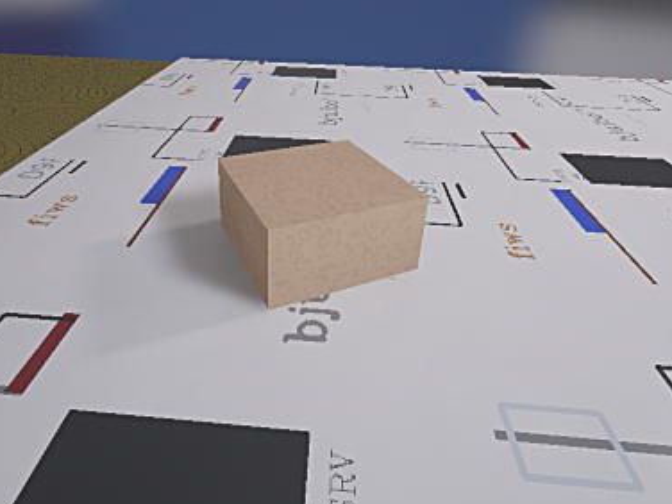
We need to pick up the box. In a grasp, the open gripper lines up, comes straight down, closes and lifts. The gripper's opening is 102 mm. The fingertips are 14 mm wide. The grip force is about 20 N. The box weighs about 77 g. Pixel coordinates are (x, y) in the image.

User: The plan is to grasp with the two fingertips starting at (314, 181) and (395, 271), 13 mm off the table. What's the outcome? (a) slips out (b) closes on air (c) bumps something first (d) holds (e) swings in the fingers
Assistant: d
